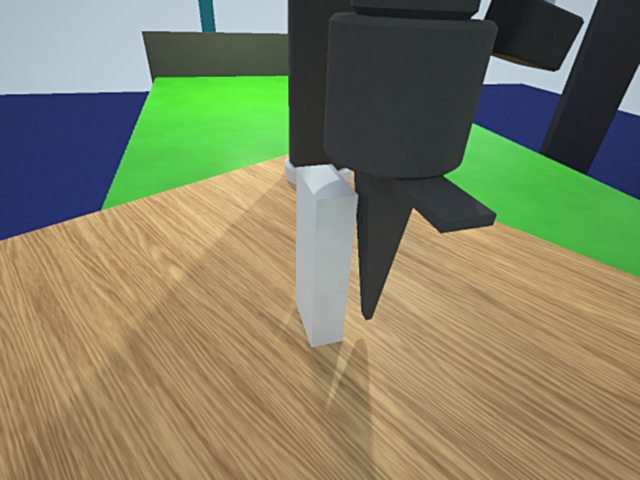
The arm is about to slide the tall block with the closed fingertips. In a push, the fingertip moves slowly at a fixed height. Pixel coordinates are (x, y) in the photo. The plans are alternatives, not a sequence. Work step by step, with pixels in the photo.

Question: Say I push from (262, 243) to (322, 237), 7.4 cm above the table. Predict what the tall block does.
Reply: Center of mass: (321, 260)
The push is 7.4 cm up, and the edge of the base is 1.1 cm past the center of mass.
Tipping takes table friction over about 0.1, and most tables have more.
Answer: It starts to tip over.

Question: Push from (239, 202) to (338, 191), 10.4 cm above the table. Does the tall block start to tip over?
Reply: Center of mass: (321, 260)
The push is 10.4 cm up, and the edge of the base is 1.1 cm past the center of mass.
Tipping takes table friction over about 0.1, and most tables have more.
Answer: Yes
